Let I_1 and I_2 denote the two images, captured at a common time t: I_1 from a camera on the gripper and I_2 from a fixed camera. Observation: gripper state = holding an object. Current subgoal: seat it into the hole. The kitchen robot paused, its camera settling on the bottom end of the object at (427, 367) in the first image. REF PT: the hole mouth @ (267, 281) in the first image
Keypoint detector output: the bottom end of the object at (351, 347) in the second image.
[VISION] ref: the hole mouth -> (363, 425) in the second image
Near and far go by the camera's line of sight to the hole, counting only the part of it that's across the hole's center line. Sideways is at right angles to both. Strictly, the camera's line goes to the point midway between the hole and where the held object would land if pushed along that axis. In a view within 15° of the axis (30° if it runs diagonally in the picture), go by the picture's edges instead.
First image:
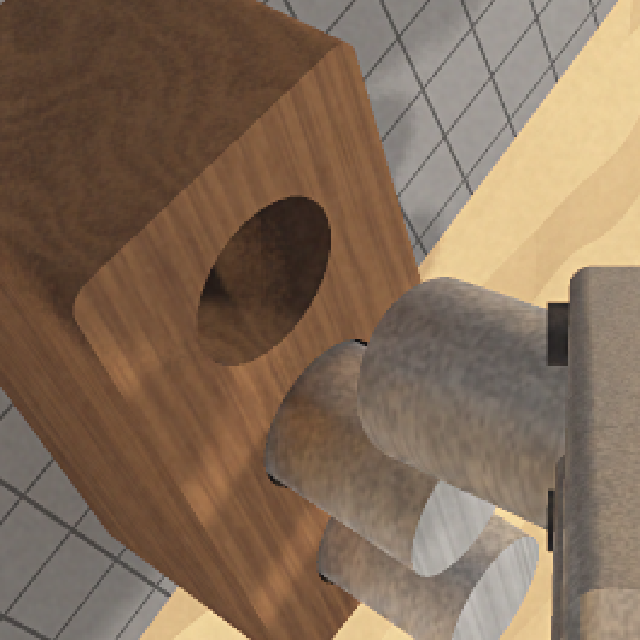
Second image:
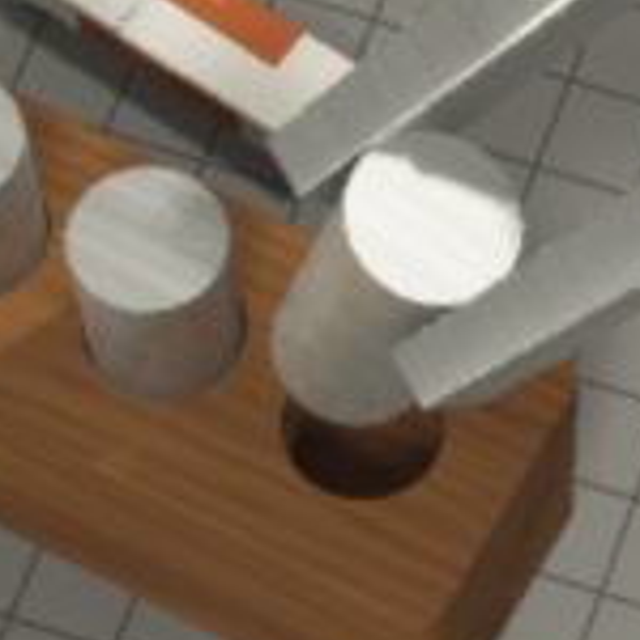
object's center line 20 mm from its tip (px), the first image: (556, 419)
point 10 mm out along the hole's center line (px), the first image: (326, 316)
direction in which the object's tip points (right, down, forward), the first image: [-0.75, -0.18, 0.64]
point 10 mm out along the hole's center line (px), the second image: (360, 393)
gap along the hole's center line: 25.3 mm
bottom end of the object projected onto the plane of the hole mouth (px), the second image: (359, 430)
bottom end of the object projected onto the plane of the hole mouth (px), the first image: (272, 277)
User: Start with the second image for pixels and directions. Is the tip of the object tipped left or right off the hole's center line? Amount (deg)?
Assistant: left, 13°
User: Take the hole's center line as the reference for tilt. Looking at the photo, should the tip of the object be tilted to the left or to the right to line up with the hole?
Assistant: To the right.
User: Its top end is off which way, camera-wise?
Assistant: Toward the camera.
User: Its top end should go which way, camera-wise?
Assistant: Away from the camera.
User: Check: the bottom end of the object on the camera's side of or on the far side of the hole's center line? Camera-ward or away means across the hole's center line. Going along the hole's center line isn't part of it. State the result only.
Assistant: camera's side
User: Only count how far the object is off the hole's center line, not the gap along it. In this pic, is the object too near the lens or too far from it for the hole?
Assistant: Too near
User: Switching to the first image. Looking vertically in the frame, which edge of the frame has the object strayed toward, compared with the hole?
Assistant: The top edge
